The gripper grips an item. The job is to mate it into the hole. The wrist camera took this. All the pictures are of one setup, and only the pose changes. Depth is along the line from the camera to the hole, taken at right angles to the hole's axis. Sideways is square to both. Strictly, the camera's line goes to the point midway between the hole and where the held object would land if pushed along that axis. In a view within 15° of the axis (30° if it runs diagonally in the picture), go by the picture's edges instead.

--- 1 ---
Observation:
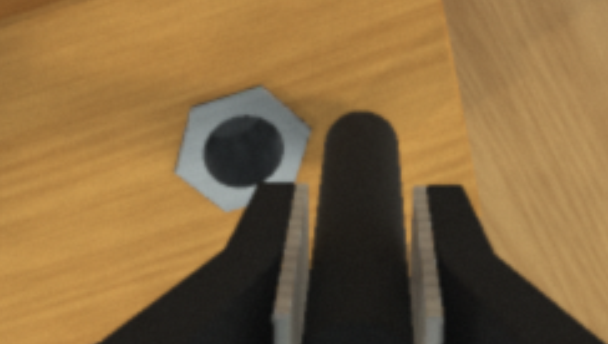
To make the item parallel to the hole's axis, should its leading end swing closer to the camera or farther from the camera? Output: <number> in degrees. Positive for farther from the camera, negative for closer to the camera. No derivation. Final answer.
-13
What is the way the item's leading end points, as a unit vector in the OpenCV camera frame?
[0.03, -0.30, 0.95]

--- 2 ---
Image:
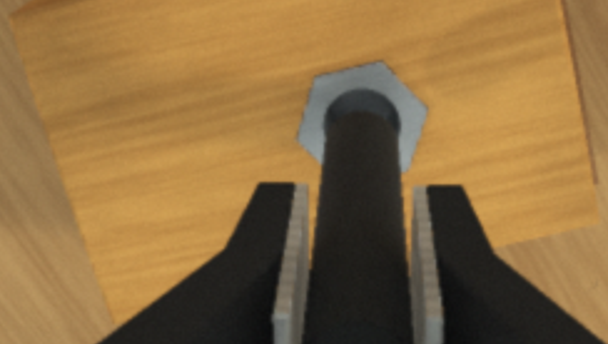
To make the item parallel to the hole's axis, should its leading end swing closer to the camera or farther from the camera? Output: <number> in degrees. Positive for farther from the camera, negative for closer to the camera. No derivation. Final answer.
0
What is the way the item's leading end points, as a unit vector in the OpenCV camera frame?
[0.03, -0.30, 0.95]

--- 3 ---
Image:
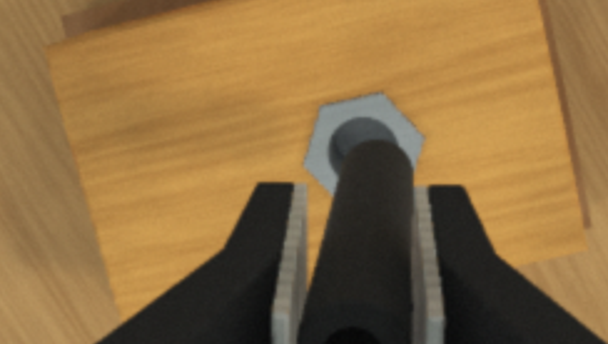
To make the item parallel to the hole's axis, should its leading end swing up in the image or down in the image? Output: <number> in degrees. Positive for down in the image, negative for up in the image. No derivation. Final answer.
2
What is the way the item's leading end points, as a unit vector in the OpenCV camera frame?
[0.08, -0.21, 0.98]

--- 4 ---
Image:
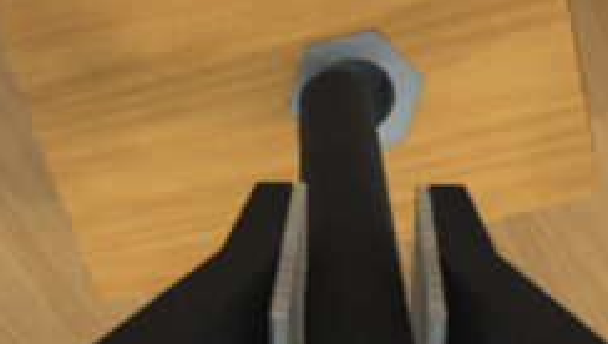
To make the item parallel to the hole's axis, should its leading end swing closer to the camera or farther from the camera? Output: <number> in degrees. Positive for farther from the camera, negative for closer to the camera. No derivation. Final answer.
6
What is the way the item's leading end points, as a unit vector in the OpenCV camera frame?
[-0.04, -0.44, 0.90]

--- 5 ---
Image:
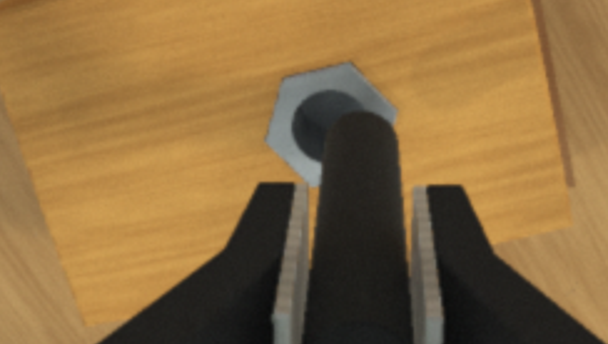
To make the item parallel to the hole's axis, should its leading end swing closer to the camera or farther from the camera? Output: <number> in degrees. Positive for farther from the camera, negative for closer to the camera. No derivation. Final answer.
0
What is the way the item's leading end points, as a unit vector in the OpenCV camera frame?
[0.03, -0.30, 0.95]

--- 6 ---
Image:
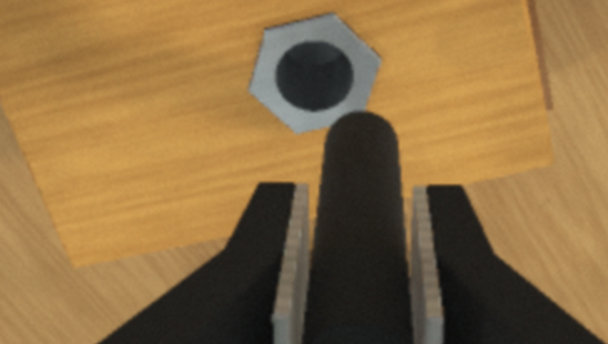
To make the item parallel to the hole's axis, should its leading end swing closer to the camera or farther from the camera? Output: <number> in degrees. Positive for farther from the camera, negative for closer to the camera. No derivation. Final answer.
-10
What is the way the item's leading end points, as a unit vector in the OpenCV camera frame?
[0.03, -0.30, 0.95]

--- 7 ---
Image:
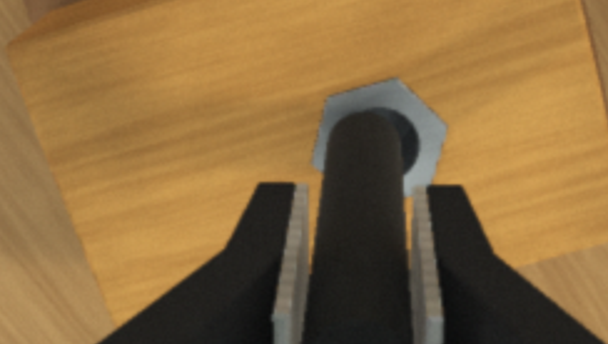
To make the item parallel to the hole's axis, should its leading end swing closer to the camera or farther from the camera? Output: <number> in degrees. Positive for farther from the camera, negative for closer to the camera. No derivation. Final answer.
0
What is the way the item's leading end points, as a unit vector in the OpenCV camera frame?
[0.04, -0.30, 0.95]

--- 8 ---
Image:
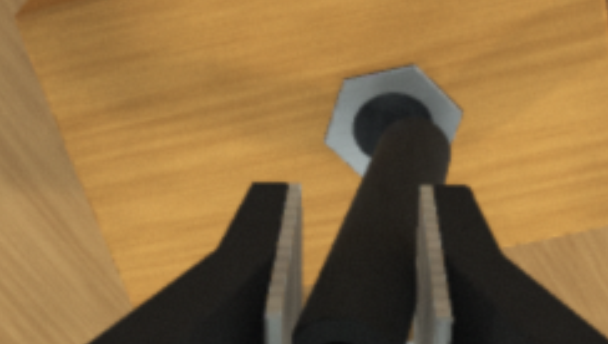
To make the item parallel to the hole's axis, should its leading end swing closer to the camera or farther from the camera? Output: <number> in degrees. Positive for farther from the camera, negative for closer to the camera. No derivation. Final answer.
-11
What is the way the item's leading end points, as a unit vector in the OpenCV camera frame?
[0.18, -0.28, 0.94]
